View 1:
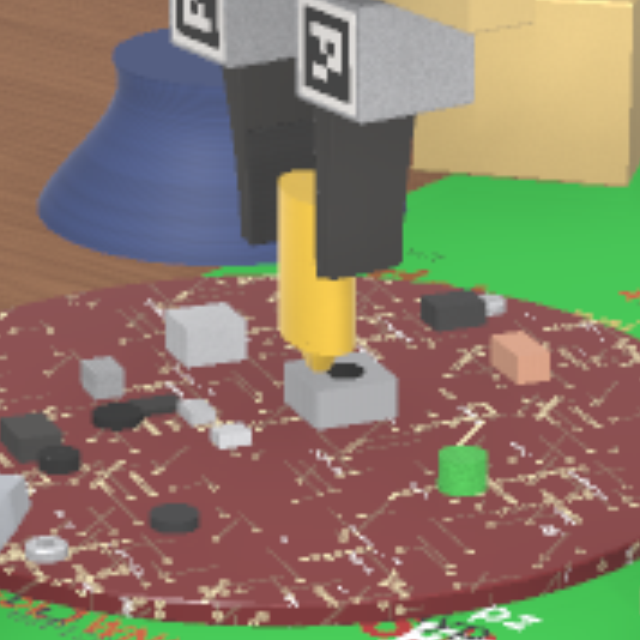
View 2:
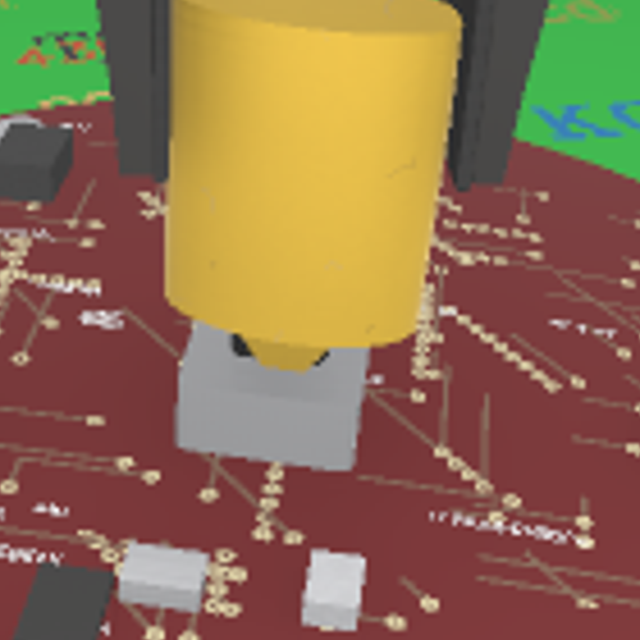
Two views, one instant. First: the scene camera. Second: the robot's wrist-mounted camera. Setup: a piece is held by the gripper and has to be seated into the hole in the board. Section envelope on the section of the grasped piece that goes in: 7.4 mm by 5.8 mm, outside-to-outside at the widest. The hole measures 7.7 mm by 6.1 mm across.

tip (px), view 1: x=317, y=367
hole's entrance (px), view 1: x=340, y=371
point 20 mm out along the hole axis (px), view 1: x=340, y=247
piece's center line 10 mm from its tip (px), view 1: x=317, y=305
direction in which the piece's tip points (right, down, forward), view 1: [-0.02, 0.91, 0.41]
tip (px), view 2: x=285, y=361
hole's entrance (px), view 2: x=279, y=343
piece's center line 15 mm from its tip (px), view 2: x=301, y=184
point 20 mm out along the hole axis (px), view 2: x=300, y=110
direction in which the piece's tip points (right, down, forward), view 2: [-0.03, 0.68, 0.73]
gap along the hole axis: 1.5 mm
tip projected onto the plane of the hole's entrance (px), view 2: x=283, y=377
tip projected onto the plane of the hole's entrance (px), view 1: x=317, y=376
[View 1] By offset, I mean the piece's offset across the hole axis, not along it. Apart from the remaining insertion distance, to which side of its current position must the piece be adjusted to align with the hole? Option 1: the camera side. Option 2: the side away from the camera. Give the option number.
2
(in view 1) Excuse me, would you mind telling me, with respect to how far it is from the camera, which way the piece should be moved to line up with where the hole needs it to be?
Farther from the camera
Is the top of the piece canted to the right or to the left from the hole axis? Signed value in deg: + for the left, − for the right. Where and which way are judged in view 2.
0
